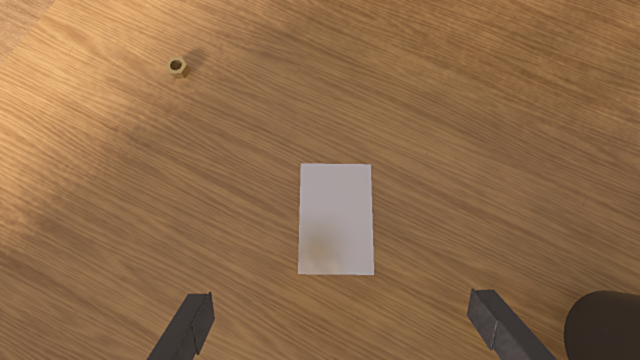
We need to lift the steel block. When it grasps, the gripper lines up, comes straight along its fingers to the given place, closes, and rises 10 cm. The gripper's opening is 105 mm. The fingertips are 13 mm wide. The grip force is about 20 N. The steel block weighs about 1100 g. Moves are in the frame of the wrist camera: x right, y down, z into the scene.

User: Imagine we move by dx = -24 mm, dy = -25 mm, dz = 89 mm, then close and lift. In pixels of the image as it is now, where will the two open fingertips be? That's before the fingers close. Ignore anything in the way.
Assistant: (225, 217) and (371, 215)

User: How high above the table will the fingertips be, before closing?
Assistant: 21 mm

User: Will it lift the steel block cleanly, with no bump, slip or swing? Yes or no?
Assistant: Yes
